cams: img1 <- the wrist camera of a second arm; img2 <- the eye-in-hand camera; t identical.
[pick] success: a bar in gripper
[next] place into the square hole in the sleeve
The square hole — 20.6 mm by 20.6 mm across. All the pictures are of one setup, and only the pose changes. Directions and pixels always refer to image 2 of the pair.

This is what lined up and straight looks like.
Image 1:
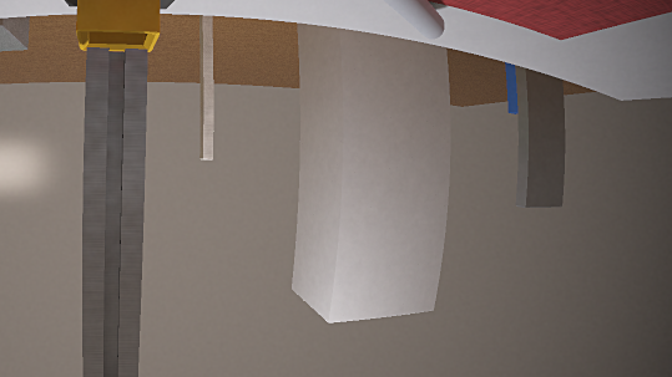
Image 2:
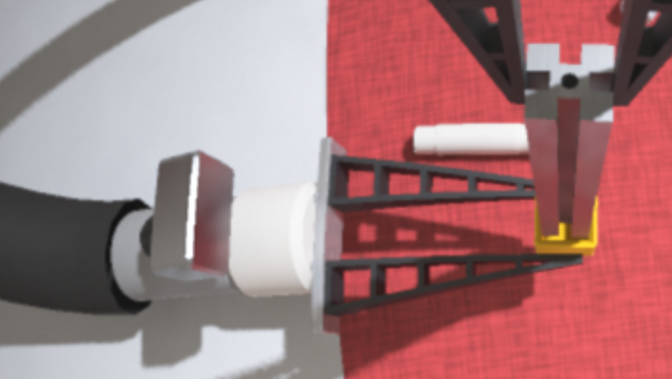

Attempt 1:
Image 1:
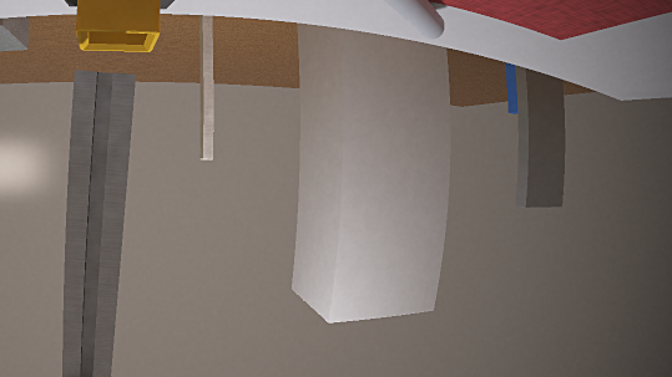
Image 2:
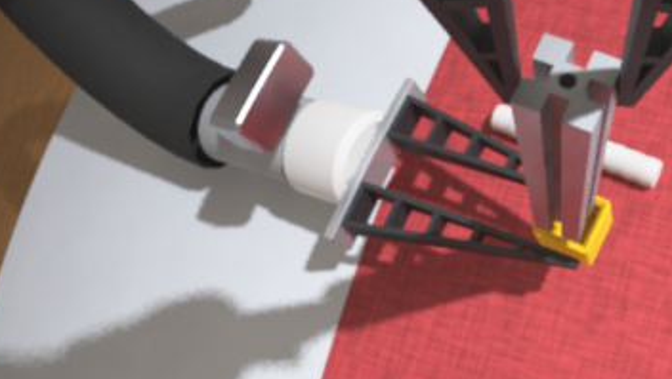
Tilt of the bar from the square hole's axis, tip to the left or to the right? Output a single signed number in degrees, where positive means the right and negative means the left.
-5
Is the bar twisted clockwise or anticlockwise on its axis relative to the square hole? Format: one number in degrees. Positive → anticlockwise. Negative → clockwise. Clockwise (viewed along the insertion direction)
2
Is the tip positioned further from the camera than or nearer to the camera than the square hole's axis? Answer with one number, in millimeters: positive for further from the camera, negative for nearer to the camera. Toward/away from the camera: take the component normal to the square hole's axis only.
-2
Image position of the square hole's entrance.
x=571, y=216

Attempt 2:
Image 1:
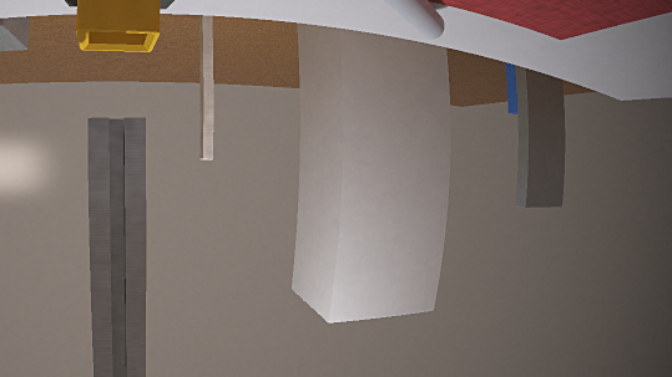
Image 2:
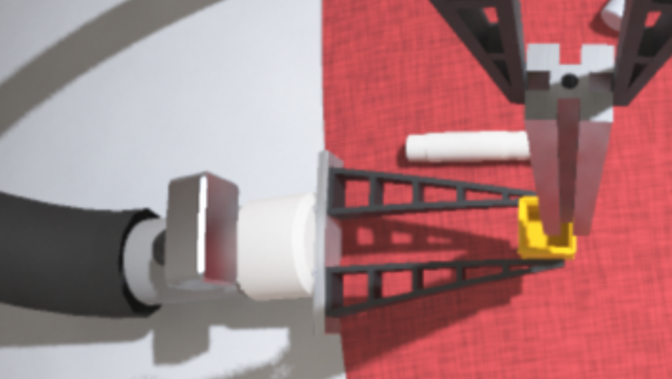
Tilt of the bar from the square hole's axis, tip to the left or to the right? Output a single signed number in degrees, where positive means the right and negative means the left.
0
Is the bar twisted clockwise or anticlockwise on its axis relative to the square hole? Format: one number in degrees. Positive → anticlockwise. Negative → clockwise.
-1
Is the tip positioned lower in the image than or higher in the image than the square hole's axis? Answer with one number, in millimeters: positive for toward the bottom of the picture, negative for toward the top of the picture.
0
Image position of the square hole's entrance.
x=547, y=225

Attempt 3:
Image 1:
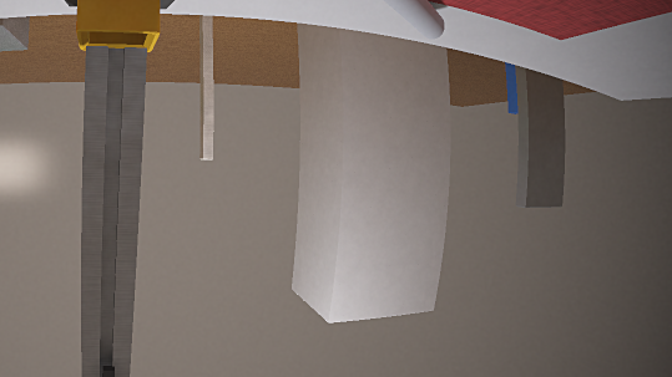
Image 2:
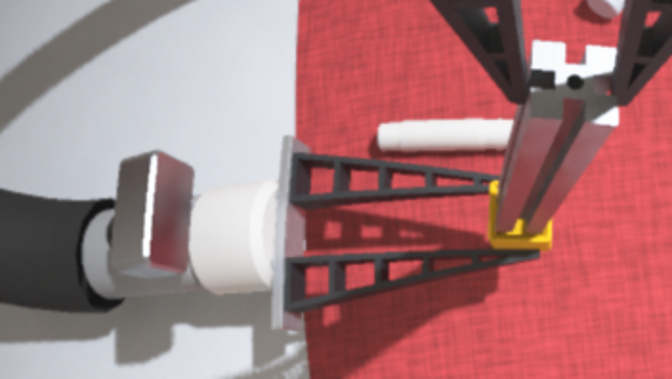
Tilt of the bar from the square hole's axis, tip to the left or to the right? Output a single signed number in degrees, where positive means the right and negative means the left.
-9
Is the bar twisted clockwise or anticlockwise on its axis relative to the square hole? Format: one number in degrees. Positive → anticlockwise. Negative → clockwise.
0
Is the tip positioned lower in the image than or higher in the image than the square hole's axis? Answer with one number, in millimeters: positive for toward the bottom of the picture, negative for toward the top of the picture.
0
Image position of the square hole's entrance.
x=519, y=210

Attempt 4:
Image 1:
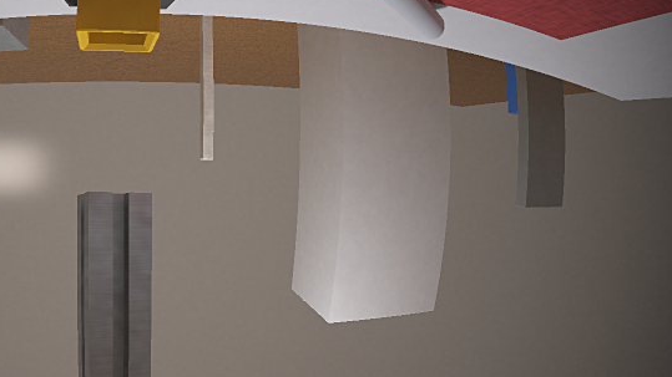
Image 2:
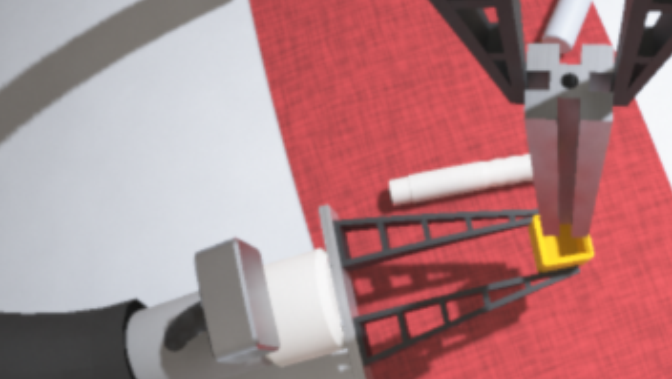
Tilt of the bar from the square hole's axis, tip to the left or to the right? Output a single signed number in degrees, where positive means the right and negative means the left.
9
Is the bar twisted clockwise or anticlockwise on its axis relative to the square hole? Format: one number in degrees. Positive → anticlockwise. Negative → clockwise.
-13
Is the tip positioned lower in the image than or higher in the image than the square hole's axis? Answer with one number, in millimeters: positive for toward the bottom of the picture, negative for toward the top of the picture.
2
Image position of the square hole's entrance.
x=563, y=236

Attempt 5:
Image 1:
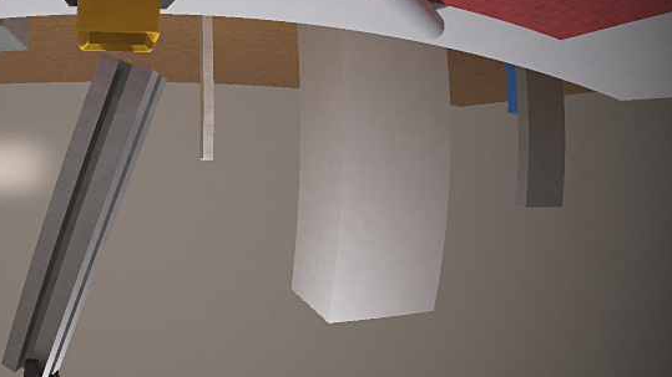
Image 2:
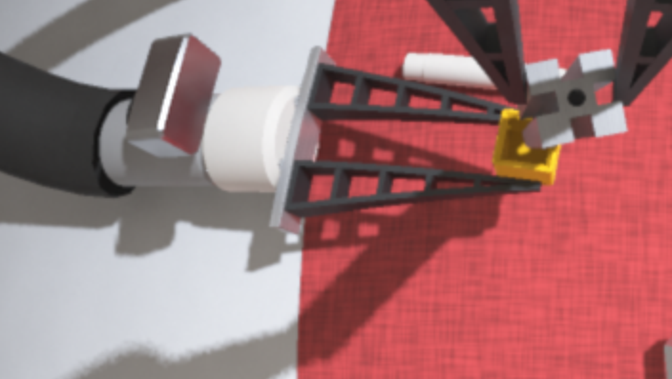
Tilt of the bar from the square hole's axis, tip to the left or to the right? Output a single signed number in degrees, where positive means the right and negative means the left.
-3
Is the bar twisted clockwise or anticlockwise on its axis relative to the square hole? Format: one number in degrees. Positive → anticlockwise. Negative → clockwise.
22
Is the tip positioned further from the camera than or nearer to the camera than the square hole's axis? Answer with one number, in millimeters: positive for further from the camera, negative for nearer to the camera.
5
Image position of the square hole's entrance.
x=527, y=139
